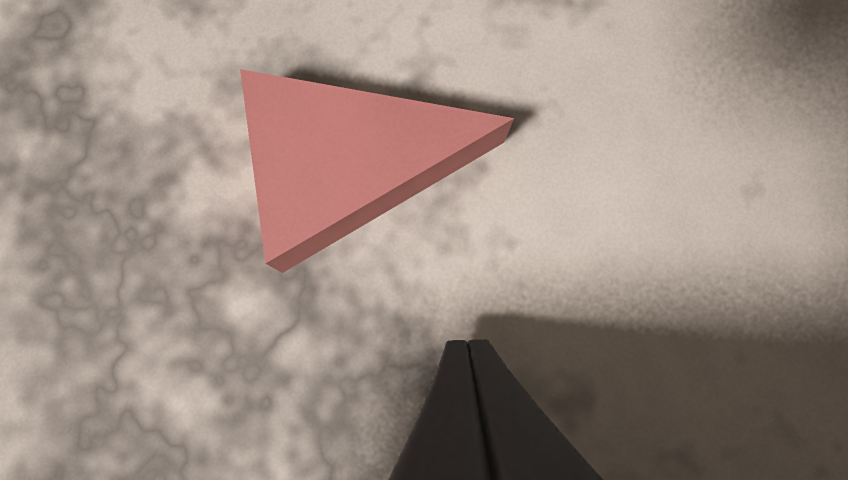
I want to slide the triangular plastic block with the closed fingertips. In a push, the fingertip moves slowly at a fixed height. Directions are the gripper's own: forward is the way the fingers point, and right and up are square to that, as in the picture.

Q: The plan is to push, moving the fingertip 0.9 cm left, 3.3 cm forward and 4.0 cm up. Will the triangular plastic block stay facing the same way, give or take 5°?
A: No
